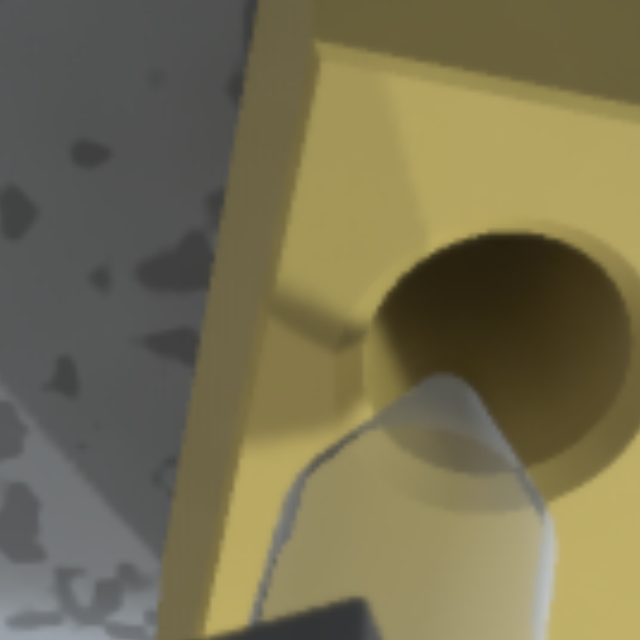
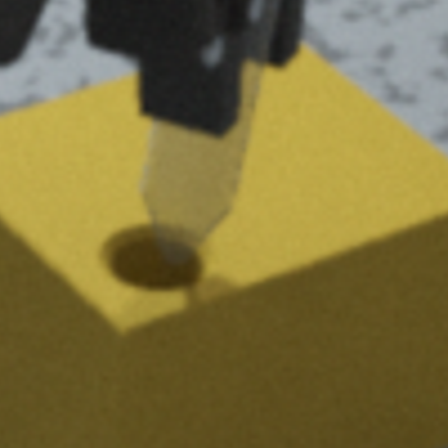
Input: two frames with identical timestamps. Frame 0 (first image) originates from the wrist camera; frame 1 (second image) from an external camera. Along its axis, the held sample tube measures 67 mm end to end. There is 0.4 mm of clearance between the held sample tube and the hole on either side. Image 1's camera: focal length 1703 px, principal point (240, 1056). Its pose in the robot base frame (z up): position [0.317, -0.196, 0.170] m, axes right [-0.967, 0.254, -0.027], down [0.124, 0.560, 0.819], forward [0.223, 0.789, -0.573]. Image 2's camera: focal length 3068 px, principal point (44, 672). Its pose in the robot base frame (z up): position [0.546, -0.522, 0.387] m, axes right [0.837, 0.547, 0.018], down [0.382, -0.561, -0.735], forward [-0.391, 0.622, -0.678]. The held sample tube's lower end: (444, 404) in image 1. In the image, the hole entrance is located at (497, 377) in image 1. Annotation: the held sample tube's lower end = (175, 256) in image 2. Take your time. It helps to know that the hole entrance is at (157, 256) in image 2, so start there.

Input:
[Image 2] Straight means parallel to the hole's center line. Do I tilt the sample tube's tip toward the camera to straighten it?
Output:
Yes.

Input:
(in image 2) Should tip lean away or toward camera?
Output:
toward

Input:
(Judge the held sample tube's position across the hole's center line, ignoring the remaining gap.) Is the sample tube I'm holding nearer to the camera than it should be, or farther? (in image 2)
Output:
It's nearer than it should be.

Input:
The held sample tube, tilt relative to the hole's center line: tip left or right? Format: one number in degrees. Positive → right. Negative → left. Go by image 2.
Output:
-6

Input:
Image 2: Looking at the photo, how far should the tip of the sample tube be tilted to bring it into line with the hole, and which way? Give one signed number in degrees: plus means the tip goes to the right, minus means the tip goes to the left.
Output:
6°
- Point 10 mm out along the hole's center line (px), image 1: (507, 475)
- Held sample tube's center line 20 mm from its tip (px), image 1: (402, 606)
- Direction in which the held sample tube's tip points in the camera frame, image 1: [0.19, -0.80, 0.57]
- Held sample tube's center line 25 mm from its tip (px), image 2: (196, 148)
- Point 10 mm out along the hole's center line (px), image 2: (160, 209)
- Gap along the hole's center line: 1.5 mm
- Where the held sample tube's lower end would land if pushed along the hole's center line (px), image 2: (174, 263)
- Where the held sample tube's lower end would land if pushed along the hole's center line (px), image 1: (443, 390)

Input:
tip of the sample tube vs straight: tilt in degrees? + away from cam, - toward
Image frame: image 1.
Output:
+2°

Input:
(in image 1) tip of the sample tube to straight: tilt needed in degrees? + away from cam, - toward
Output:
-2°
